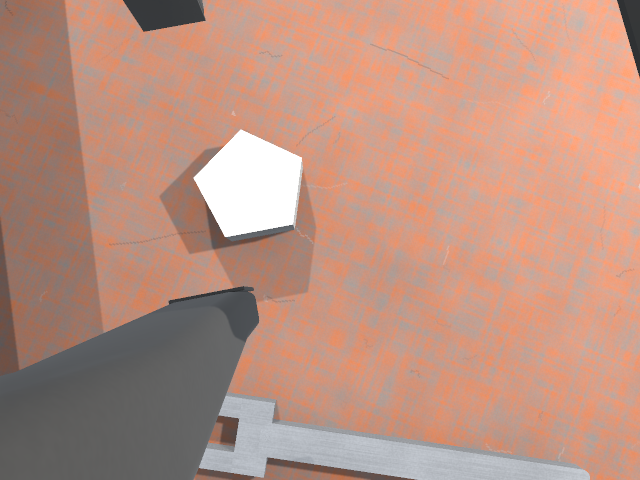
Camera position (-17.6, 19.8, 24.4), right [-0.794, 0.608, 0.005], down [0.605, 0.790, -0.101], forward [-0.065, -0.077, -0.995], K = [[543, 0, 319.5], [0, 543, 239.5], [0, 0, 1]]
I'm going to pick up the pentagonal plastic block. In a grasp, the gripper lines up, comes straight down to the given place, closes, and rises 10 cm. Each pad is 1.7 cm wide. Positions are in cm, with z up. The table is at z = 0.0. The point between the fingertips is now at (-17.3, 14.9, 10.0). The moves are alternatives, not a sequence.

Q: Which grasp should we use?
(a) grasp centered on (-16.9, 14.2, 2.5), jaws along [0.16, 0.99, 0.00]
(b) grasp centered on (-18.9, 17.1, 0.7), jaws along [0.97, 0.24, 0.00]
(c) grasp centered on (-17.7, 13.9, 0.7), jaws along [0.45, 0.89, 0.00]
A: (c)

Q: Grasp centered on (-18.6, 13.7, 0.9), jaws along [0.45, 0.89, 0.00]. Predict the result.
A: It's held firmly, and lifts cleanly.

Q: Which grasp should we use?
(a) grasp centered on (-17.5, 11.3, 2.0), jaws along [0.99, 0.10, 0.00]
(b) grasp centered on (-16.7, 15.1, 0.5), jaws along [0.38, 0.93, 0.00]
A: (b)

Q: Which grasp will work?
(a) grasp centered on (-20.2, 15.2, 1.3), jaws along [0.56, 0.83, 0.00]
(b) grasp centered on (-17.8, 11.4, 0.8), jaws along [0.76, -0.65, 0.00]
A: (a)

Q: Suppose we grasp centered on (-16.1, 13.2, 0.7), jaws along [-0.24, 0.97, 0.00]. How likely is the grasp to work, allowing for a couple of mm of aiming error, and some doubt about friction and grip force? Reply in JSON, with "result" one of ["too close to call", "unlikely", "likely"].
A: {"result": "too close to call"}

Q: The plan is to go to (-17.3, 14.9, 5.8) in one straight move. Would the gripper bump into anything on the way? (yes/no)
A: no

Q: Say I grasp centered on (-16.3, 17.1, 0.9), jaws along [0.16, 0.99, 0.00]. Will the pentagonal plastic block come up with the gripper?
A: No

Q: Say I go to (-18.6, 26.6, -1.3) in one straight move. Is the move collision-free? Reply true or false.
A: false

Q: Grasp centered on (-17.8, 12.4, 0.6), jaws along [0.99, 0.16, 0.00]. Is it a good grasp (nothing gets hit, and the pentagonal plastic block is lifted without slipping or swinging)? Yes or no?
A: Yes

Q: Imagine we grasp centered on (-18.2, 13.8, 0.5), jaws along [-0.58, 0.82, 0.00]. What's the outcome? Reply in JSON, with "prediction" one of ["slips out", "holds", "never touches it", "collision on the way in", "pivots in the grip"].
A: {"prediction": "holds"}
